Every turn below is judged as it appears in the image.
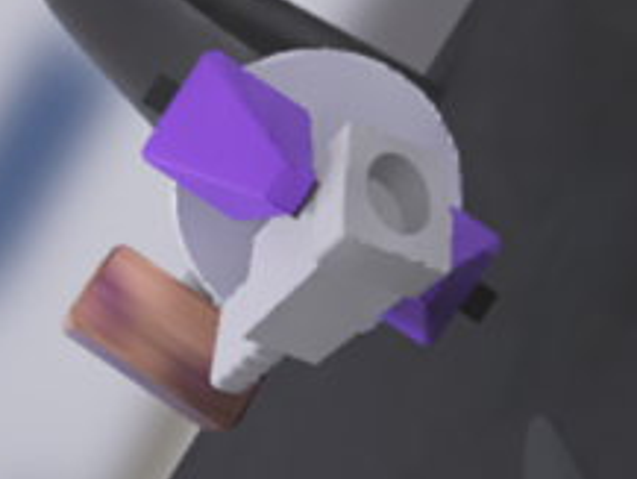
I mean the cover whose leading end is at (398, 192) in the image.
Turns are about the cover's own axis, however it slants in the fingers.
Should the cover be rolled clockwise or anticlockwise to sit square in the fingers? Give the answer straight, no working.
Clockwise
